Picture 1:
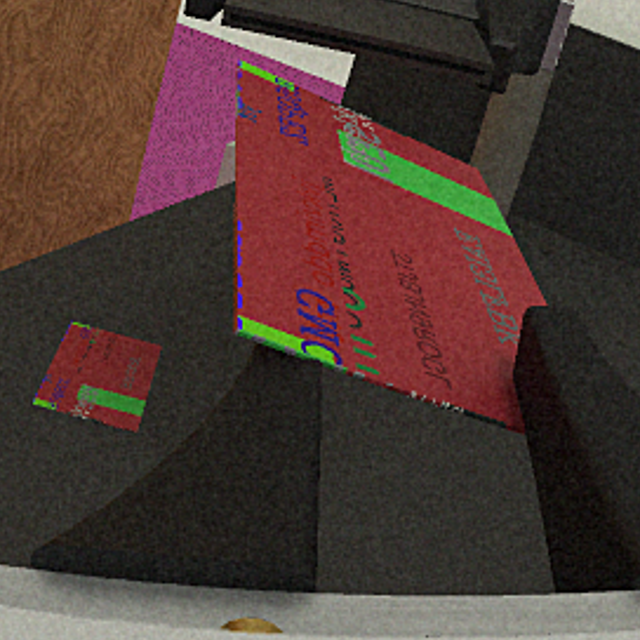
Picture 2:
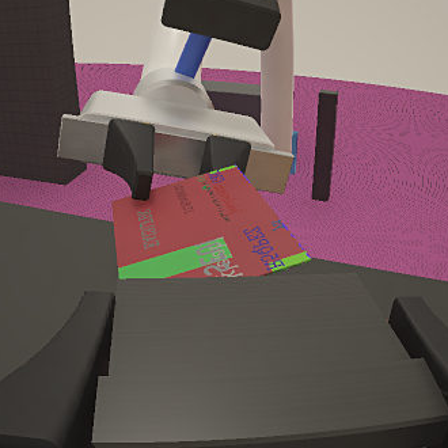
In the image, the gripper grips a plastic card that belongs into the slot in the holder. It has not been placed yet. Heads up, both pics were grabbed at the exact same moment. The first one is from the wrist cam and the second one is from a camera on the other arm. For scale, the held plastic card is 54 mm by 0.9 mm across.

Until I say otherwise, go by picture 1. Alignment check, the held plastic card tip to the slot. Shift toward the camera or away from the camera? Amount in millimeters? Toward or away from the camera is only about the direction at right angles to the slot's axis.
Toward, 10.7 mm
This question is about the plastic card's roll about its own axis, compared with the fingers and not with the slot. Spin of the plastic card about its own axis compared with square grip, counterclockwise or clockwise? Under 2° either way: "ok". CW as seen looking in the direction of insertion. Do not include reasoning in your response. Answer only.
Clockwise
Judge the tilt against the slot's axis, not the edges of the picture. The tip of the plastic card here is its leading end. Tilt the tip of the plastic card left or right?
Right
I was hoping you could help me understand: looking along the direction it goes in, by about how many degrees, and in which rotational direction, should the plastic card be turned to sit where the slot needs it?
15° counterclockwise
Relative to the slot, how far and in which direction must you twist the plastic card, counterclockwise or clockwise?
Twist it 15° counterclockwise.
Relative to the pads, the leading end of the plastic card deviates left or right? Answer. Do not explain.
Left
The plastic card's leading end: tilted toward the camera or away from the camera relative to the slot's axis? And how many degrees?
Toward, 2°
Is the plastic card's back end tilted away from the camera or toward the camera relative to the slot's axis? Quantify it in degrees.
Away, 2°
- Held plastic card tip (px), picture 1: (362, 117)
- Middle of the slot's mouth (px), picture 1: (359, 44)
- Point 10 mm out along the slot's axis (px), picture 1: (359, 58)
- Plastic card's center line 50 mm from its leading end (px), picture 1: (402, 248)
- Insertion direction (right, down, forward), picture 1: [0.01, -0.42, 0.91]
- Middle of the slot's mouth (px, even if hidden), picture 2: (240, 284)
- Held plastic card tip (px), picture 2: (219, 289)
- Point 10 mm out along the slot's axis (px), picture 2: (234, 264)
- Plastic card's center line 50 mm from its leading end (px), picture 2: (188, 217)
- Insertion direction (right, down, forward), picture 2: [0.09, 0.43, -0.90]
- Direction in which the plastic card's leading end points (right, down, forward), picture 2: [0.19, 0.41, -0.89]
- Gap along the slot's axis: 14.8 mm
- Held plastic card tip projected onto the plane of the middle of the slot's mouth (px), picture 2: (226, 320)
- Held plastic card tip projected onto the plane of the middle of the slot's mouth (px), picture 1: (361, 92)
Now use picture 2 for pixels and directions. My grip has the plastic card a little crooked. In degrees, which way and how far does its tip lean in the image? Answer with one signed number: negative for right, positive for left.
-6°
